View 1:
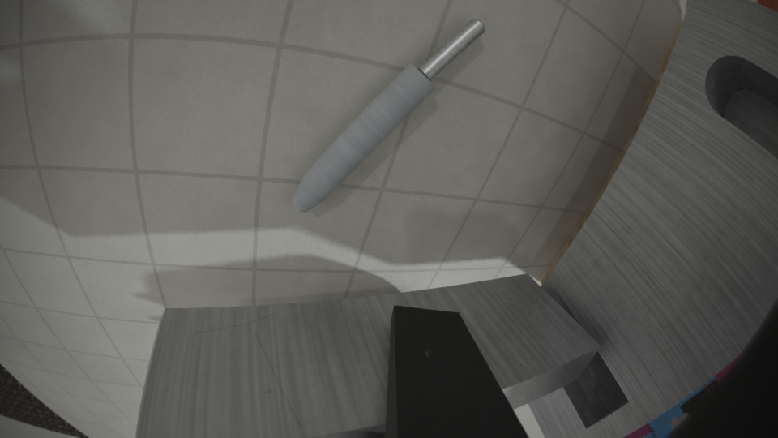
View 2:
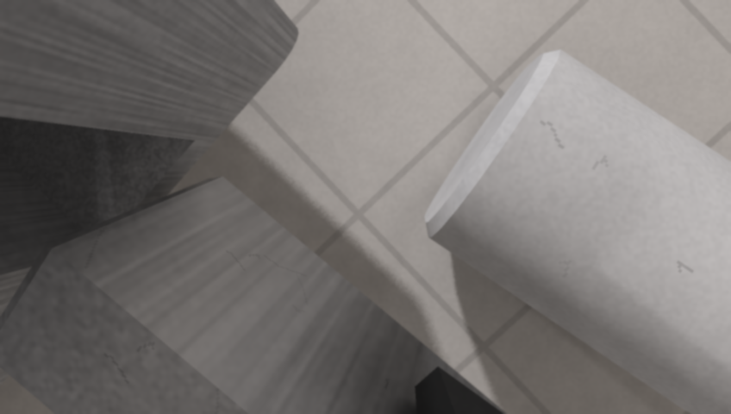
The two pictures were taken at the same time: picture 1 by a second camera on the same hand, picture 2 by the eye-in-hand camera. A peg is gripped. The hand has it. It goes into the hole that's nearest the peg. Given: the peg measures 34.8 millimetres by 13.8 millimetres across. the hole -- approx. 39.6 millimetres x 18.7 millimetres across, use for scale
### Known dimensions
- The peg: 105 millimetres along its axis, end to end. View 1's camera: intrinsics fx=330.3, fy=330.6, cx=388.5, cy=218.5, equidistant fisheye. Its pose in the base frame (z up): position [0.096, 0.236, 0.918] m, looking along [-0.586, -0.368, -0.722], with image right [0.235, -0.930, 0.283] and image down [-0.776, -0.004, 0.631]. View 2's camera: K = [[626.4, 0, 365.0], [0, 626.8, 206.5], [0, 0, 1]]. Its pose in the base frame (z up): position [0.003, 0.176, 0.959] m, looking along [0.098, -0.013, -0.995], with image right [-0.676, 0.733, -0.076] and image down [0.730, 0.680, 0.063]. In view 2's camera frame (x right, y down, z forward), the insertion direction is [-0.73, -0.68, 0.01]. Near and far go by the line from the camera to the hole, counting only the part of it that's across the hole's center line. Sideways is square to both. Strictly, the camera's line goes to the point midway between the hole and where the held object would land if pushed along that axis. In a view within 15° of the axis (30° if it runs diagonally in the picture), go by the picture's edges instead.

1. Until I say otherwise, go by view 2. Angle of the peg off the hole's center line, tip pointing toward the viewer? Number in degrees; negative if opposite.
-1.2

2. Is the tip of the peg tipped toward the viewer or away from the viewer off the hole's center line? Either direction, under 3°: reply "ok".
ok

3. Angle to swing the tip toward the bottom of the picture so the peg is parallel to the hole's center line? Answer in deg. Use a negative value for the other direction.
-2.9

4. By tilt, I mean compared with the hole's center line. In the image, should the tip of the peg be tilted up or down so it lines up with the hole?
up

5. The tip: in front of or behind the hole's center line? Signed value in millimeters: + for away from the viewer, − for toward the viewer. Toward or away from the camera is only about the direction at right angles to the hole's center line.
14

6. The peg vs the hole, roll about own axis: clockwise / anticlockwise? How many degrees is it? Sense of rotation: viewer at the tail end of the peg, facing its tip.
Anticlockwise, 12.2°
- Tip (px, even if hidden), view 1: (555, 323)
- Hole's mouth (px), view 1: (575, 363)
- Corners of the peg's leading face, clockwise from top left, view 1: (530, 277), (598, 345), (579, 372), (519, 305)
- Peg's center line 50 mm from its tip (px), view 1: (401, 364)
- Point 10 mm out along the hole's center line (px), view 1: (554, 372)
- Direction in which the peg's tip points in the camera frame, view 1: [0.94, -0.04, 0.33]
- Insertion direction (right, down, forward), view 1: [0.93, 0.00, 0.37]
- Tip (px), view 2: (119, 241)
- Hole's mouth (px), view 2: (58, 204)
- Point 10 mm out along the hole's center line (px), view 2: (135, 277)
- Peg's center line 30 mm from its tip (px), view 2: (317, 407)
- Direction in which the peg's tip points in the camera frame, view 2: [-0.77, -0.64, 0.02]
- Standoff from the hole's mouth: 3 mm
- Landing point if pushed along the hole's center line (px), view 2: (100, 223)
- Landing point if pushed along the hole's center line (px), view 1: (561, 321)
